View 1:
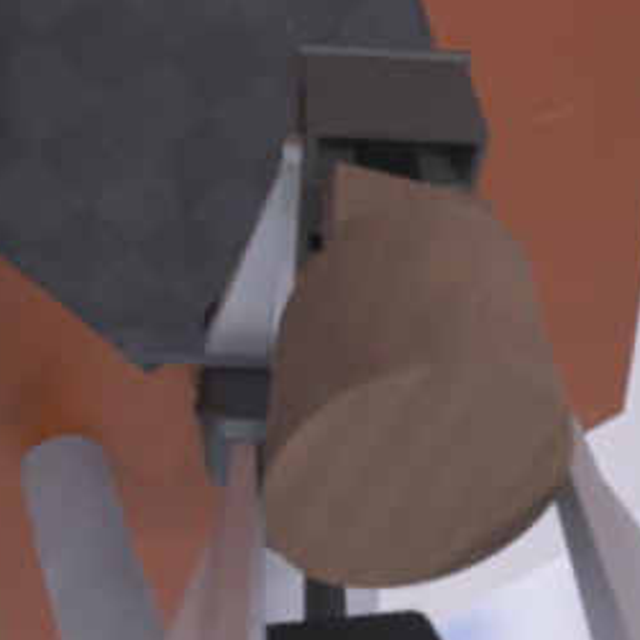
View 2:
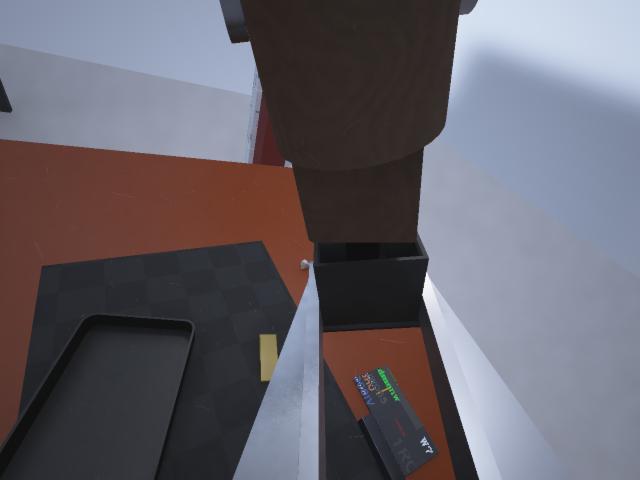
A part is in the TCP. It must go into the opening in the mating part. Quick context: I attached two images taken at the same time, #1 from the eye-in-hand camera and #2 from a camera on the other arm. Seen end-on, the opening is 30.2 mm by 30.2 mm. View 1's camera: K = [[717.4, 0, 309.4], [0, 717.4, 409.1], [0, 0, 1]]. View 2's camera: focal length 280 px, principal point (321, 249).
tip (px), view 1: (387, 242)
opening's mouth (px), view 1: (386, 211)
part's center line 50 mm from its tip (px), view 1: (402, 442)
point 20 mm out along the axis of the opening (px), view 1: (395, 275)
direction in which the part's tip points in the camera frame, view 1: [0.02, -0.76, 0.65]
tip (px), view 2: (364, 215)
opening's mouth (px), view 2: (363, 229)
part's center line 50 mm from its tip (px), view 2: (351, 14)
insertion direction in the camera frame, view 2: [0.11, 0.77, 0.63]
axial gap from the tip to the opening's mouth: 7.2 mm
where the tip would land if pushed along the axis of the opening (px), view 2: (364, 233)
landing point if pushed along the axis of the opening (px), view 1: (384, 220)
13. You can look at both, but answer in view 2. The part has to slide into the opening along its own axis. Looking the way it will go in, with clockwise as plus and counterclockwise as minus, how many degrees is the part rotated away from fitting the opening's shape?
+11°
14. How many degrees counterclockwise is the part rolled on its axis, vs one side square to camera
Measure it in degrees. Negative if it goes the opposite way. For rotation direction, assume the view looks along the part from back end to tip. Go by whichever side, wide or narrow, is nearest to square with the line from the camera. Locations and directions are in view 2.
-6
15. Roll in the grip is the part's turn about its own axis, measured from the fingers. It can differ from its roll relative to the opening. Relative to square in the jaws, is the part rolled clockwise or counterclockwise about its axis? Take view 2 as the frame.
clockwise
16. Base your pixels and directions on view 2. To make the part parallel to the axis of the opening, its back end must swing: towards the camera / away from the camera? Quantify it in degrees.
0°
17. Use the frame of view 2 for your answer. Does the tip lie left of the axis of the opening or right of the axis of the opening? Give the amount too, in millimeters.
right, 0.2 mm
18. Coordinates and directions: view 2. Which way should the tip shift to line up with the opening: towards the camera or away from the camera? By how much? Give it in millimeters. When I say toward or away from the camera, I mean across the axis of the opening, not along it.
away, 2.2 mm
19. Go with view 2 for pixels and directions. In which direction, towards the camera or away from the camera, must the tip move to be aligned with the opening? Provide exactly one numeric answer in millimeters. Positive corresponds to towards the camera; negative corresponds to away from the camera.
-2.2
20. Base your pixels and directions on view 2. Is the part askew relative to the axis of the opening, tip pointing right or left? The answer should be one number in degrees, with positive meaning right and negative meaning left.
3
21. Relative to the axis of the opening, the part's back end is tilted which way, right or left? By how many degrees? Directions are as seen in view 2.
left, 3°
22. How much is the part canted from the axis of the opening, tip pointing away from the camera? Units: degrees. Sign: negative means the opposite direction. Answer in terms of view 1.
1
